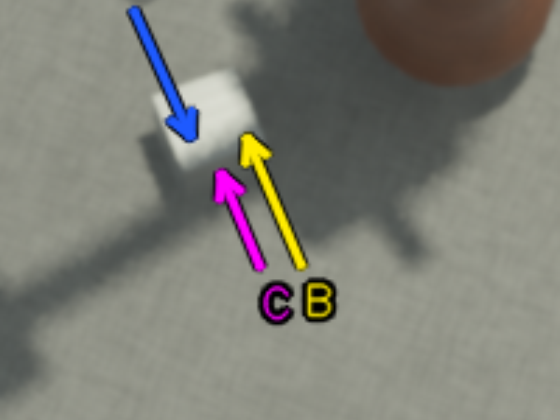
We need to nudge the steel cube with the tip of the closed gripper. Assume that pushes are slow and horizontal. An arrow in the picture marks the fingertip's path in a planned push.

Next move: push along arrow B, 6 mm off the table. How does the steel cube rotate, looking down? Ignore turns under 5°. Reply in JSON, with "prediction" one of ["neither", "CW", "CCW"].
{"prediction": "CCW"}
